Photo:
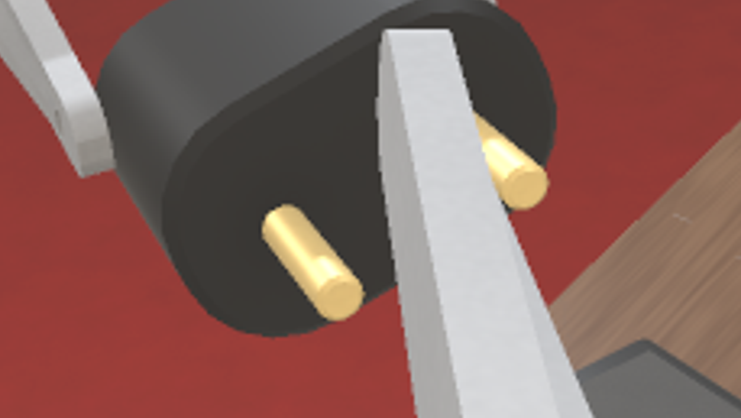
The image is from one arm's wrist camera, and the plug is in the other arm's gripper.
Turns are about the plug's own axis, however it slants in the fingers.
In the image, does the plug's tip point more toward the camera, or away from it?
Toward
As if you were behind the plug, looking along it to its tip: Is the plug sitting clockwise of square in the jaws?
Yes
